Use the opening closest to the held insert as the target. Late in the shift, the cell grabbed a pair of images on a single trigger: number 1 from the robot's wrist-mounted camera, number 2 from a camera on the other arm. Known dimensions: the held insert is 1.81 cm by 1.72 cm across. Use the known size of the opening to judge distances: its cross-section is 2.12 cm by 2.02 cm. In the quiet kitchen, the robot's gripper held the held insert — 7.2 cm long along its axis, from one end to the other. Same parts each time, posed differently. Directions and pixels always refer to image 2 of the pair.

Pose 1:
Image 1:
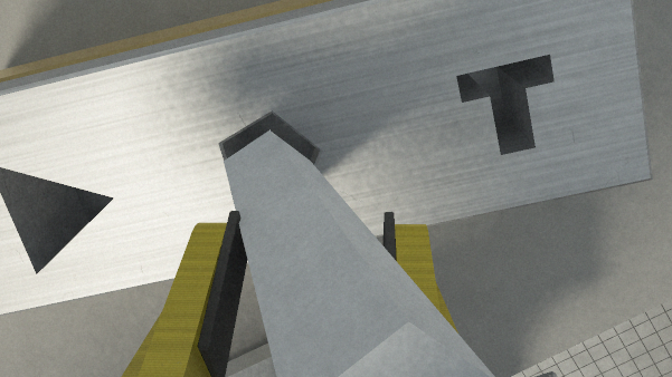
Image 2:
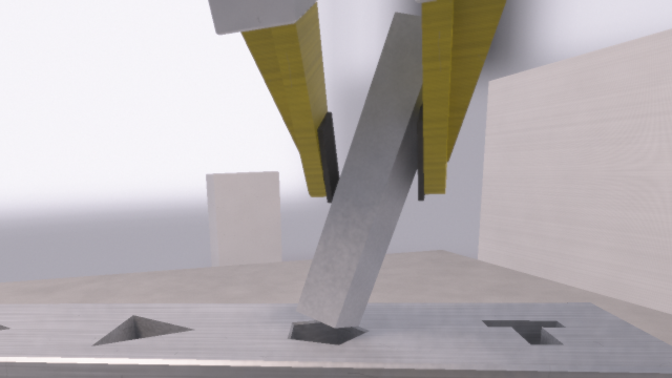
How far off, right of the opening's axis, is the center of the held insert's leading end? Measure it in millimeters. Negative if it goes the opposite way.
0.0

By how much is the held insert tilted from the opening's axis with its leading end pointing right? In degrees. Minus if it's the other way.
-19
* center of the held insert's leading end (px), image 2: [324, 314]
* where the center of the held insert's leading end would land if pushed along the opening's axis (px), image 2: [325, 331]
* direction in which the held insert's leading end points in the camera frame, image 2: [-0.28, 0.92, 0.26]

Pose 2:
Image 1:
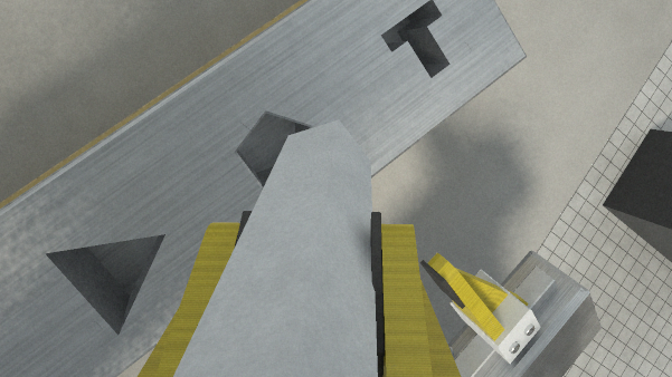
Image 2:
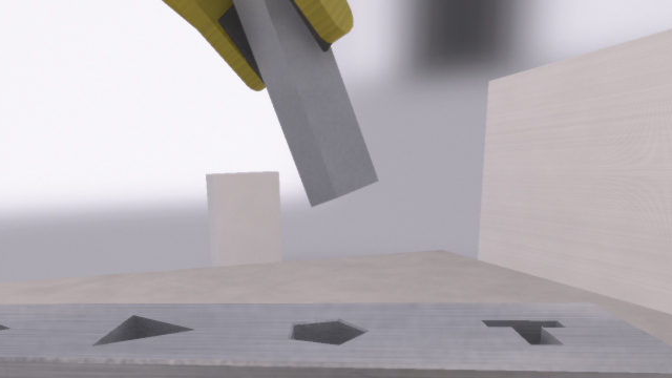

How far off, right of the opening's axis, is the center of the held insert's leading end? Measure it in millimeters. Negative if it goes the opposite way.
+5.8

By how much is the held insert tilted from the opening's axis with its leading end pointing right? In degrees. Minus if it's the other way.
+20
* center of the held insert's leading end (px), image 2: [346, 193]
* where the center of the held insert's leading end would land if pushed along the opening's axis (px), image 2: [346, 330]
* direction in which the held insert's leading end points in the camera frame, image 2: [0.37, 0.92, 0.14]

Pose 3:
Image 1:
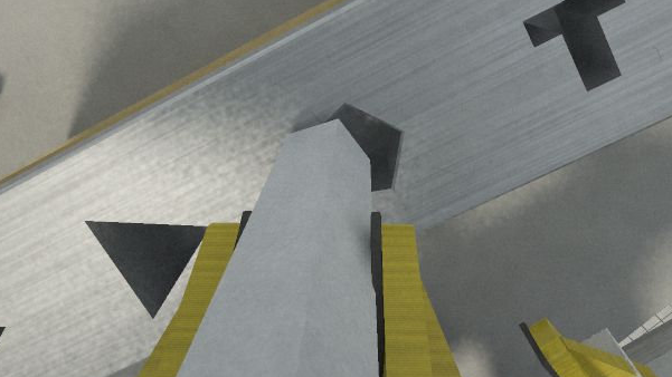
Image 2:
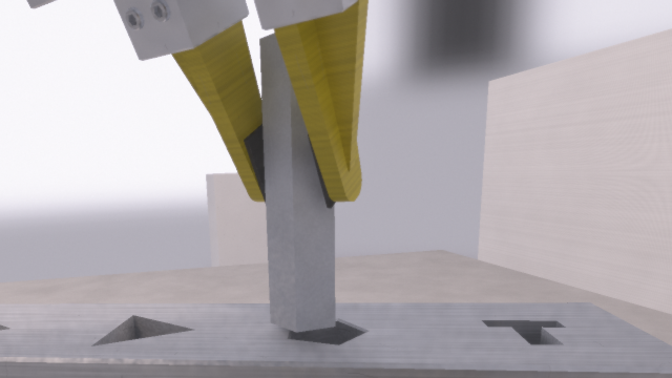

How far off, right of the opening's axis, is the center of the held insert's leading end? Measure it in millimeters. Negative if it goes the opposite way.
-5.5

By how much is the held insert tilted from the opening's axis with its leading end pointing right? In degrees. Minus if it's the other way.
0
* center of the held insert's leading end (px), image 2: [304, 321]
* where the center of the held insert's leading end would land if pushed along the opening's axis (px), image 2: [304, 327]
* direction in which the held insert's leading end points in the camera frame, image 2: [0.04, 0.97, 0.24]

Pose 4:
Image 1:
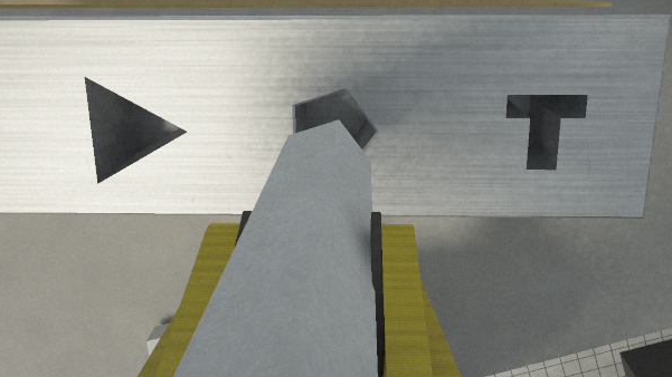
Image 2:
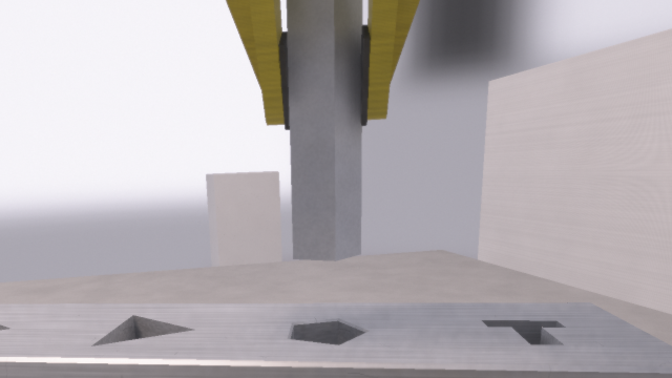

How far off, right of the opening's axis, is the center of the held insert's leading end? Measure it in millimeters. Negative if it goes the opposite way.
0.0

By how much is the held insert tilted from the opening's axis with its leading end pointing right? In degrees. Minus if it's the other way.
0
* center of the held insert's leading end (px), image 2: [324, 255]
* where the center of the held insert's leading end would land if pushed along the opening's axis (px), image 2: [325, 330]
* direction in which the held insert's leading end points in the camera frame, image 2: [0.04, 0.97, 0.24]

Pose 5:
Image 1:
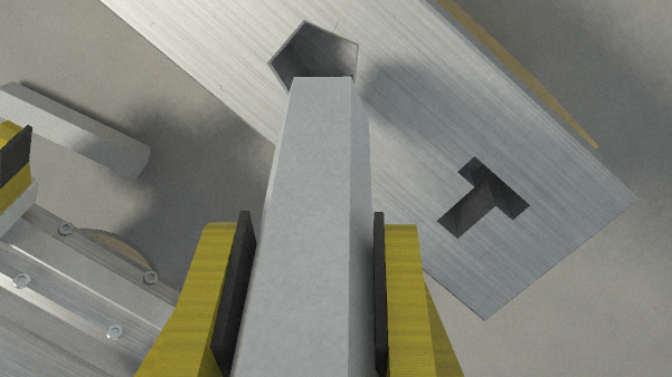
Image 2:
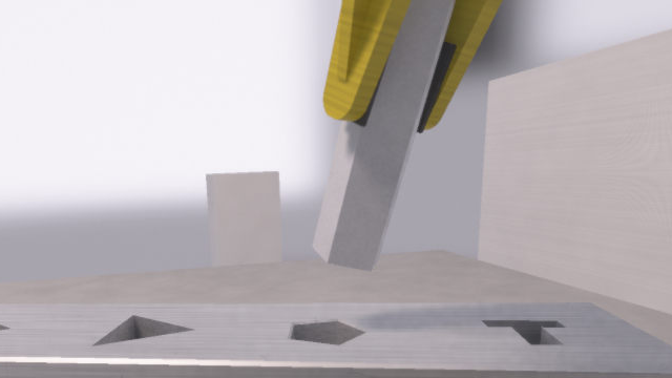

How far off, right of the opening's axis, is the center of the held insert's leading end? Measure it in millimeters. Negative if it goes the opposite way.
+5.7

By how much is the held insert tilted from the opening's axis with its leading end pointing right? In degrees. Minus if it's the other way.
-14
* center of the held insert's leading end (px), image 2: [346, 256]
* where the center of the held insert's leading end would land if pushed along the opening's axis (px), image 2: [346, 329]
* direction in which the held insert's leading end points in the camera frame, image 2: [-0.18, 0.90, 0.40]

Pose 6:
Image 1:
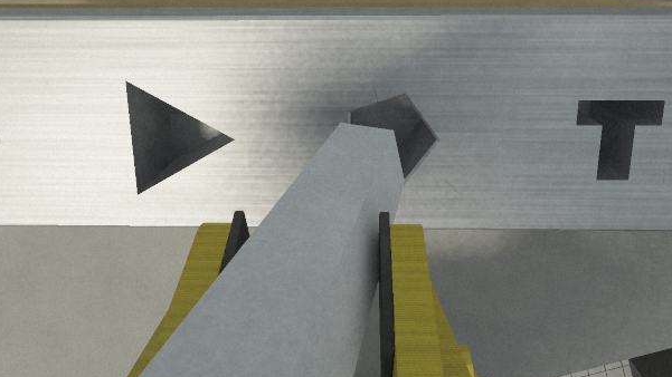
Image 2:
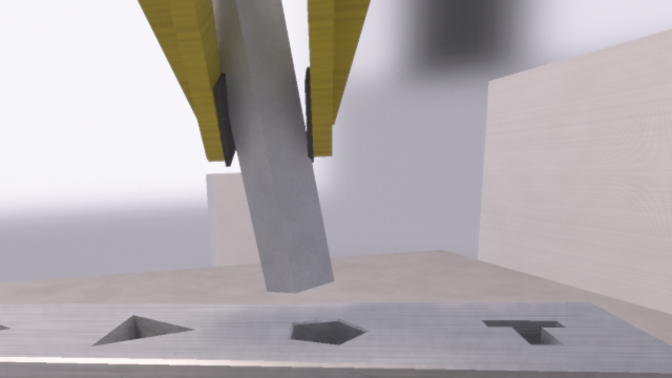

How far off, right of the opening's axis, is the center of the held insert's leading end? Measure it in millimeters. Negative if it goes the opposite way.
-6.0

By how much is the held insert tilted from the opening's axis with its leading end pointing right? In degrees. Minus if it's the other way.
+10
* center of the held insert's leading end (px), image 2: [301, 283]
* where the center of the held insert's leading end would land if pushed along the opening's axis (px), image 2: [302, 330]
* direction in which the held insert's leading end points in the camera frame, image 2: [0.21, 0.95, 0.21]
